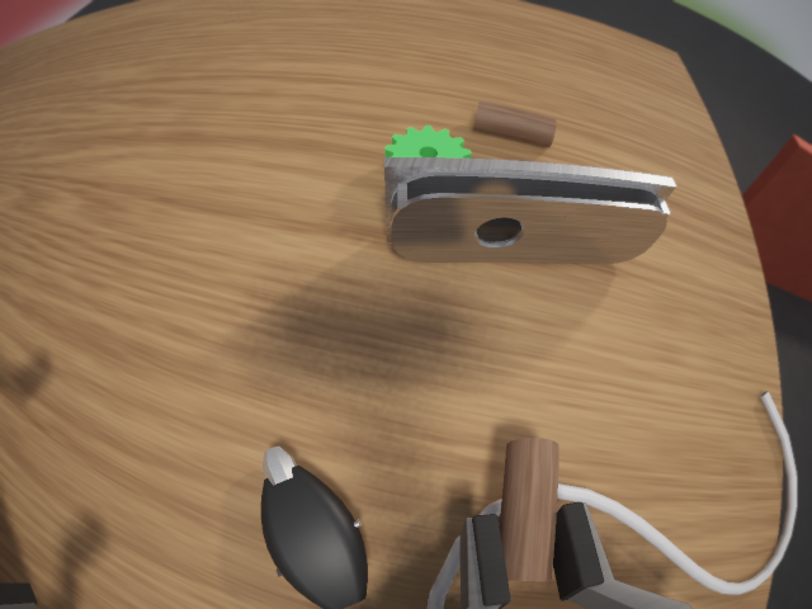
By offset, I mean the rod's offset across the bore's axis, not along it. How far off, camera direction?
4.7 mm too far from the camera.
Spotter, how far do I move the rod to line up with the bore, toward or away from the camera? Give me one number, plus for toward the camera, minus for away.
+4.7 mm
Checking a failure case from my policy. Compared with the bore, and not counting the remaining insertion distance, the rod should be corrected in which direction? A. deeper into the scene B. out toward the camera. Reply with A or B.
B
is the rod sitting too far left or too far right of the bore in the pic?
too far right
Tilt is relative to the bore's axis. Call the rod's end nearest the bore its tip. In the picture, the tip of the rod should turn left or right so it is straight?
left
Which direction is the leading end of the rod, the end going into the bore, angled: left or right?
right
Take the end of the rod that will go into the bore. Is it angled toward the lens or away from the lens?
Away from the lens
